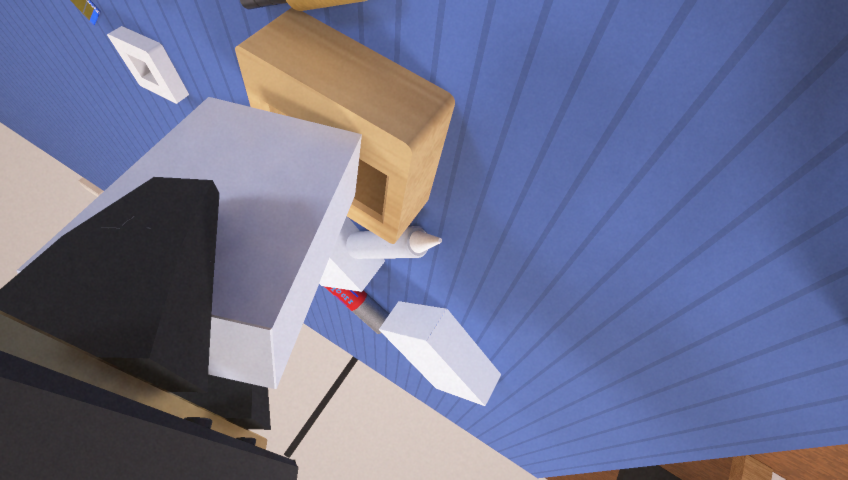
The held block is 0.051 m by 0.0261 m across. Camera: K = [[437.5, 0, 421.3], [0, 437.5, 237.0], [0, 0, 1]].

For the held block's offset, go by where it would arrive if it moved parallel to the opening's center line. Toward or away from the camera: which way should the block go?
Away from the camera
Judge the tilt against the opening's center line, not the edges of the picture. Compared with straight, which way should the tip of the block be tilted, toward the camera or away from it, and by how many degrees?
Toward the camera, 26°
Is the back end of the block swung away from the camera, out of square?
No
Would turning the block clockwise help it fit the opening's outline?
Yes.
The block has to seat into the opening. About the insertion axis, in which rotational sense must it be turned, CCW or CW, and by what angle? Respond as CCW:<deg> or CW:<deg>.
CW:3
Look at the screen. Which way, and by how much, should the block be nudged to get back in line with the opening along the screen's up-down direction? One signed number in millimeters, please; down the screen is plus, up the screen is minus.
+13.5 mm
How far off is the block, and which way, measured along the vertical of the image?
13.5 mm toward the top
